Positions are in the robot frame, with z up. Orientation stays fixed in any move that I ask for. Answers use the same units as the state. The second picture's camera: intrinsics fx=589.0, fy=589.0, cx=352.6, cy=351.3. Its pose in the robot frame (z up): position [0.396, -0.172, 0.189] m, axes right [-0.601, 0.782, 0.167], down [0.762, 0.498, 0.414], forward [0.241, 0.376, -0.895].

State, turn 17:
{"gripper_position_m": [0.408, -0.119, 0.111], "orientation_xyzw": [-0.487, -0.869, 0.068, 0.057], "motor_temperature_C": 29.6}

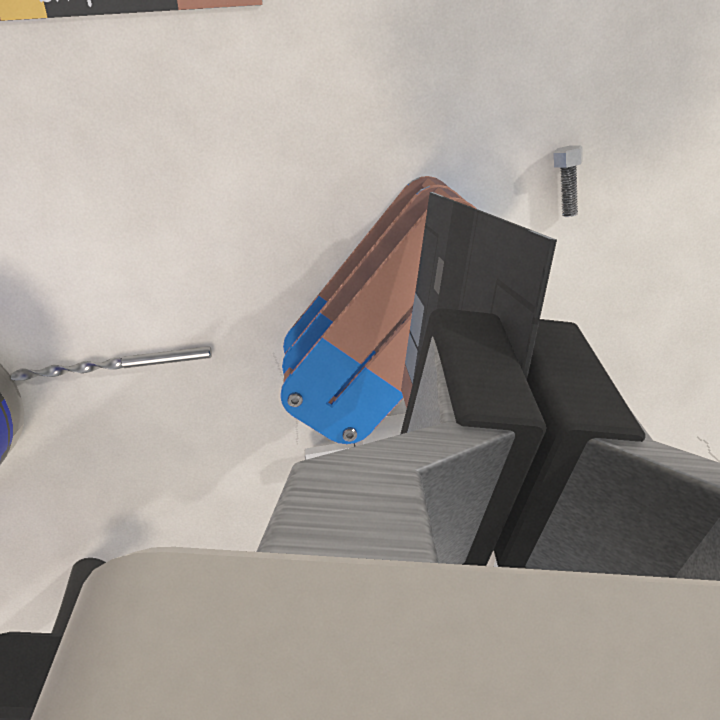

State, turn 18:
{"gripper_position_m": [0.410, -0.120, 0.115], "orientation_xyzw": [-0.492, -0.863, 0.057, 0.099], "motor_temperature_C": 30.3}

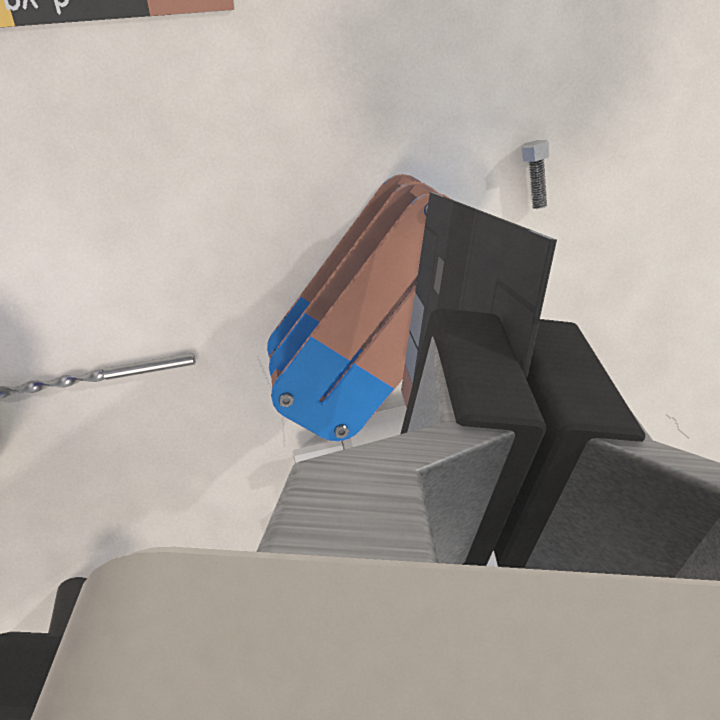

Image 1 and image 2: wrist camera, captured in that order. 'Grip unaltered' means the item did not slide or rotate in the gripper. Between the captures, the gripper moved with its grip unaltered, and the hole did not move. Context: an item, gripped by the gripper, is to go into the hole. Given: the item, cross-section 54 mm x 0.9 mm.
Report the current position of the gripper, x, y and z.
[0.410, -0.120, 0.115]
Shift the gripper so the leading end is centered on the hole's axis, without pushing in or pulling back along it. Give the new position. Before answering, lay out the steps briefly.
Now at [0.410, -0.120, 0.115]
Move by [0.016, 0.001, 0.000]
x: 0.410 + 0.016 = 0.426
y: -0.120 + 0.001 = -0.119
z: 0.115 + 0.000 = 0.115
=> [0.426, -0.119, 0.115]
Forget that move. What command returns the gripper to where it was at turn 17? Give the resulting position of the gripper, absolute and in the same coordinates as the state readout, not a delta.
[0.408, -0.119, 0.111]
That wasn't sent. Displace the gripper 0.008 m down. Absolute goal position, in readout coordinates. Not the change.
[0.410, -0.120, 0.107]
